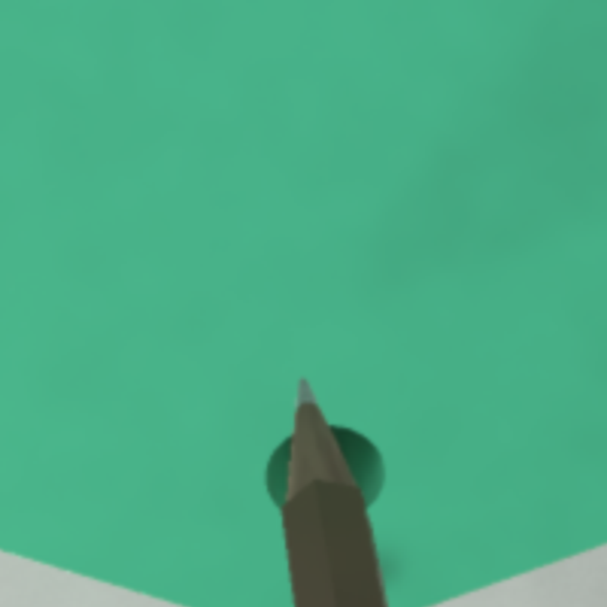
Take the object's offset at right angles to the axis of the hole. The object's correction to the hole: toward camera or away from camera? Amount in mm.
Away from camera, 15.3 mm.
